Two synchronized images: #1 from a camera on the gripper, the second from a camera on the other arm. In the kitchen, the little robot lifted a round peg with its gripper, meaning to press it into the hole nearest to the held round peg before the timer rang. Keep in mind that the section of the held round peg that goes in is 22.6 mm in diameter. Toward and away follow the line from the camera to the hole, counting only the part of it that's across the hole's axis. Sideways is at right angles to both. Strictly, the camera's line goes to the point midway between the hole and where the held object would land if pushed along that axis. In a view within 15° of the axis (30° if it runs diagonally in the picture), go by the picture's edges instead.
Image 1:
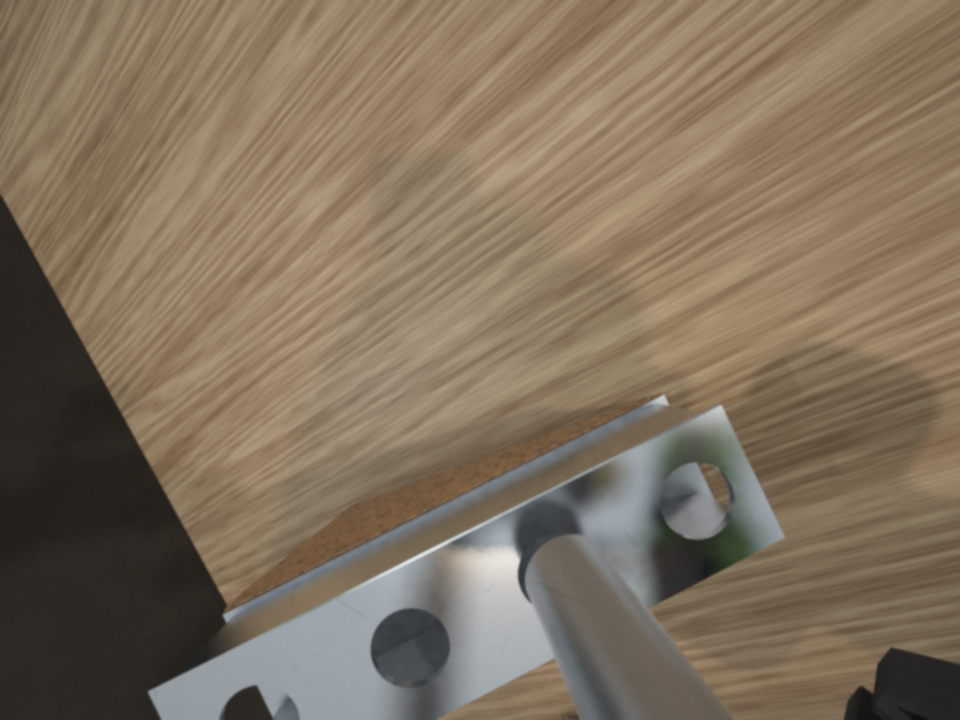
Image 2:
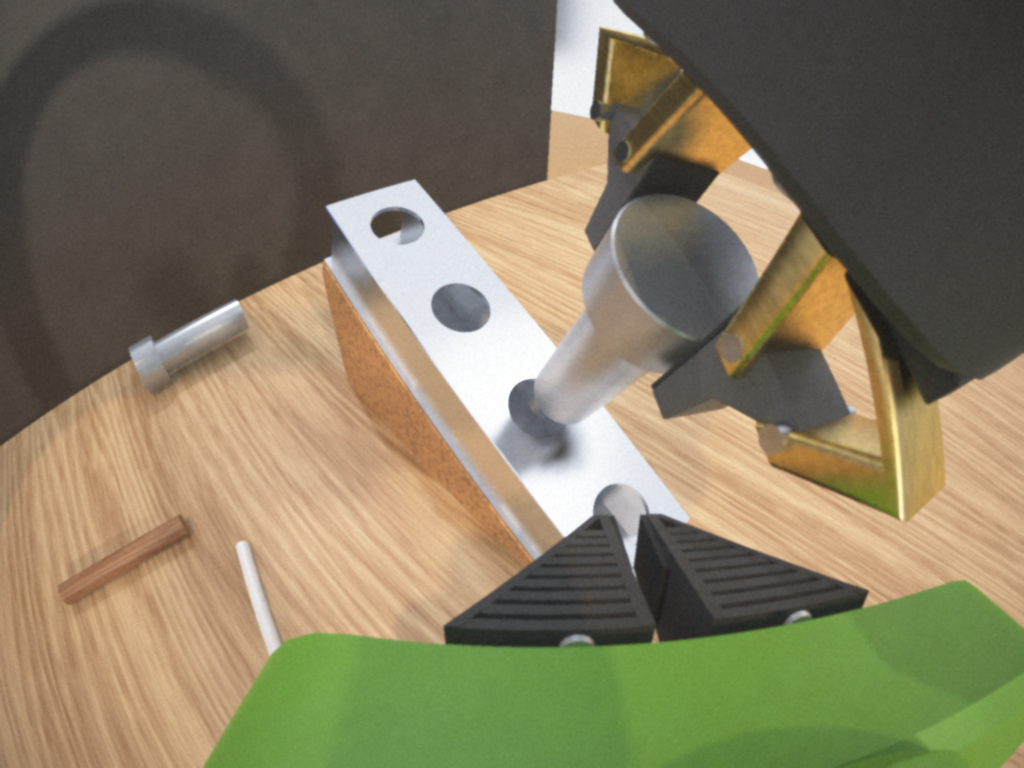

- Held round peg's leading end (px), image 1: x=566, y=574
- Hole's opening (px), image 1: x=556, y=573
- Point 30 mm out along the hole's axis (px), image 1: x=588, y=647
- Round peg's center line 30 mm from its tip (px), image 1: x=629, y=681
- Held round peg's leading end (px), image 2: x=566, y=391
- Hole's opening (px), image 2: x=538, y=407
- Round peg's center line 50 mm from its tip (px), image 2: x=627, y=329
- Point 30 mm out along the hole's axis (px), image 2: x=574, y=364
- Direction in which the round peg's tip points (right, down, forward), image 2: [-0.20, 0.32, 0.93]
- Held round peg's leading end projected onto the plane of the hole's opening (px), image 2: x=553, y=405
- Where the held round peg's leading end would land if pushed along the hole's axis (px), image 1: x=556, y=553
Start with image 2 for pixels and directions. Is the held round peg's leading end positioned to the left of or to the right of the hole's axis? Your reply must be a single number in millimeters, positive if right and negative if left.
3.6
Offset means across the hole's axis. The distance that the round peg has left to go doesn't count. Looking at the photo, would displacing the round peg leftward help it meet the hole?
Yes
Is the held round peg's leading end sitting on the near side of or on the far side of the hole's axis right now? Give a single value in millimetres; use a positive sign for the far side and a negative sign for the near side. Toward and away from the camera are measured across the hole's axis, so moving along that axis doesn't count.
4.6
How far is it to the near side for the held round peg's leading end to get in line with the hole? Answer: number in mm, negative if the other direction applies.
4.6
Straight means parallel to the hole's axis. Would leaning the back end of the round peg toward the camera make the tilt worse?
Yes
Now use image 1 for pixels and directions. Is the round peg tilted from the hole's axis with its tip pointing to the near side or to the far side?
Near side
